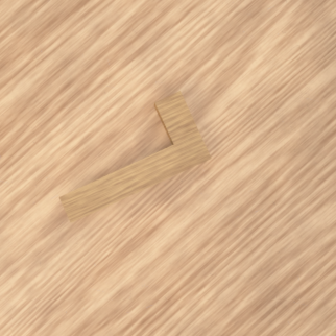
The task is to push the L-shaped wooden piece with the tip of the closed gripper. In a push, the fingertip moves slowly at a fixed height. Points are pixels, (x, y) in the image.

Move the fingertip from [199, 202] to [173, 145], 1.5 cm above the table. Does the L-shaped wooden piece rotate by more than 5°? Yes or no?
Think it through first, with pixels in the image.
In the image, it goes mostly up.
The center of mass is at [144, 163].
The push's line passes right of the center of mass.
Pushing up, right of the center of mass, turns it counterclockwise.
Answer: Yes
